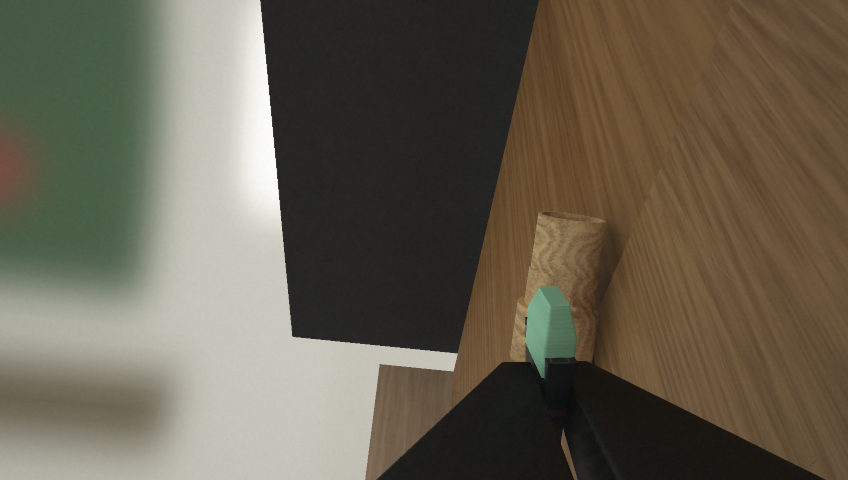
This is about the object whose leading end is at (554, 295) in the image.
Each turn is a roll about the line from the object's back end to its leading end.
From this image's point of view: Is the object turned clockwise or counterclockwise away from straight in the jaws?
counterclockwise

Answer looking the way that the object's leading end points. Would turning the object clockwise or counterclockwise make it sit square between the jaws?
counterclockwise

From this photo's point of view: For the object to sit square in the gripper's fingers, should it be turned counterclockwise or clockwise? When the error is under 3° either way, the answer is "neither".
clockwise
